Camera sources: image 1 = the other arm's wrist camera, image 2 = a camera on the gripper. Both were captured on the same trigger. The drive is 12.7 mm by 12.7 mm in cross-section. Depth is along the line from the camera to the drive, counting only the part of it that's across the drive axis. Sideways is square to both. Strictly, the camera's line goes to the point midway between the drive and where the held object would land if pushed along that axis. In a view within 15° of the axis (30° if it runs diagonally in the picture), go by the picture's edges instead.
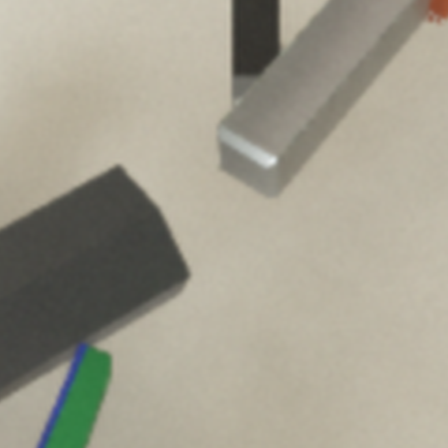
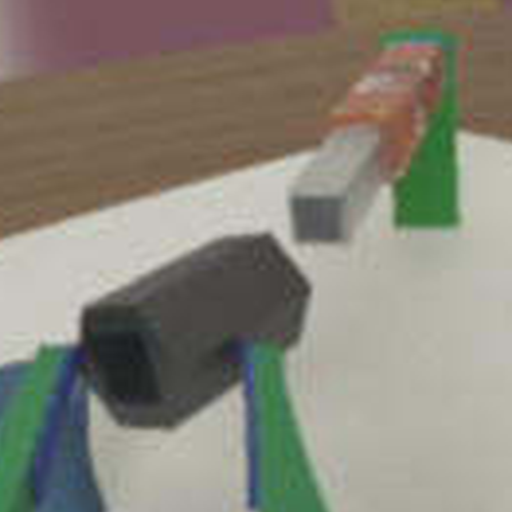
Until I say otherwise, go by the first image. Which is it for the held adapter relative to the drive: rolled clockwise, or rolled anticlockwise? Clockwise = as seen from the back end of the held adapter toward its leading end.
anticlockwise
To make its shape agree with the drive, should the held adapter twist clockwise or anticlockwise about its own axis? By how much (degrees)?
clockwise, 12°
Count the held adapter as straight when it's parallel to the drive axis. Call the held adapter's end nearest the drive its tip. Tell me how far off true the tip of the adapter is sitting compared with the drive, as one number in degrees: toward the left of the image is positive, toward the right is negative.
-19°
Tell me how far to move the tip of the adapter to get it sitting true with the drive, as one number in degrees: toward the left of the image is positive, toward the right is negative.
19°
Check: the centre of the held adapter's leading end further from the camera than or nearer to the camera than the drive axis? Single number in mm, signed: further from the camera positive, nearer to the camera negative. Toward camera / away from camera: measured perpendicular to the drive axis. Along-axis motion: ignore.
11.8
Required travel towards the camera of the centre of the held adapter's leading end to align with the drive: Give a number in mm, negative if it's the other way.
11.8
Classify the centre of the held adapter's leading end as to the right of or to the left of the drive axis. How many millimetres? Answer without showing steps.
left, 4.9 mm
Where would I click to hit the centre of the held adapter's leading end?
(151, 229)
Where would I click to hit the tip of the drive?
(242, 168)
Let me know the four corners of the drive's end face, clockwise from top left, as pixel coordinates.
(216, 135), (267, 166), (267, 199), (218, 169)
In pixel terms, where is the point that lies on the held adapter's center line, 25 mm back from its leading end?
(24, 302)
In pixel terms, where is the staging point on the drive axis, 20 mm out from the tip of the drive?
(171, 251)
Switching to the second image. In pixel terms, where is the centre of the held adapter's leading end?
(259, 288)
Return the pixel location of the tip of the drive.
(317, 218)
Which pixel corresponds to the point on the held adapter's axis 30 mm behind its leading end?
(160, 348)
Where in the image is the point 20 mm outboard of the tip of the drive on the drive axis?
(293, 255)
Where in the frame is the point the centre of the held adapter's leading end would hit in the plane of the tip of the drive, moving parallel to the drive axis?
(279, 260)
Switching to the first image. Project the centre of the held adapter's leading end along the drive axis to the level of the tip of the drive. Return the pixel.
(202, 171)
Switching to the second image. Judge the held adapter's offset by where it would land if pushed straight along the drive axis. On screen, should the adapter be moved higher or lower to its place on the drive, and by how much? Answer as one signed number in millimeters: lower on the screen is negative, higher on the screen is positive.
+10.1 mm
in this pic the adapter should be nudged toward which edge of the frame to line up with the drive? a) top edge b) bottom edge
a
